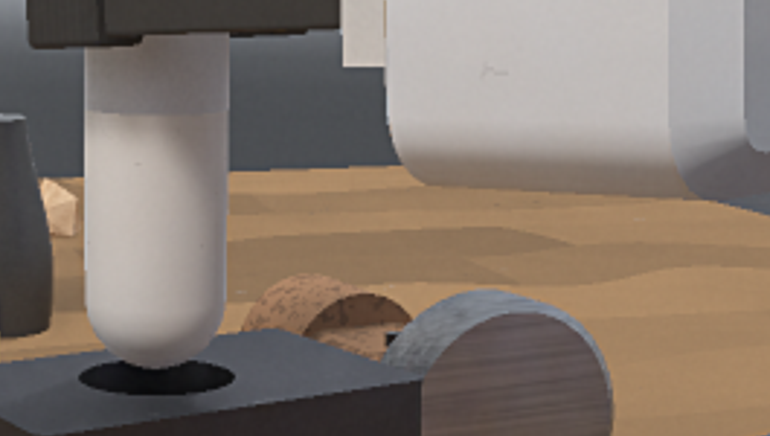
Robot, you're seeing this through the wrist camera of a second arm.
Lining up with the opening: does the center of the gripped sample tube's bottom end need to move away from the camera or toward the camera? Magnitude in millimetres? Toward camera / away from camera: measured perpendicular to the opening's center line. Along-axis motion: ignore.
0.7 mm away

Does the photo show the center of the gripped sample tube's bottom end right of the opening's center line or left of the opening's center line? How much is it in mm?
0.2 mm left

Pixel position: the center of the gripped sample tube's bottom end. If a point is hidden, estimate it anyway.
[155, 365]

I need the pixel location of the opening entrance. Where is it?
[156, 376]

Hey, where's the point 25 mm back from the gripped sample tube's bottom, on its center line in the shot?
[156, 204]

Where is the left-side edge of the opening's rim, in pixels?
[78, 376]

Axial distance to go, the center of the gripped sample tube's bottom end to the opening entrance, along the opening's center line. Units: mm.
1.9 mm

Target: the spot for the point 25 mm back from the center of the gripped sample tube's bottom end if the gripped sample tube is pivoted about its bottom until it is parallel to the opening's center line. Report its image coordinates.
[155, 204]

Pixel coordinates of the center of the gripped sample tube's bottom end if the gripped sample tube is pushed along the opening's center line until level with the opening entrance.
[155, 377]
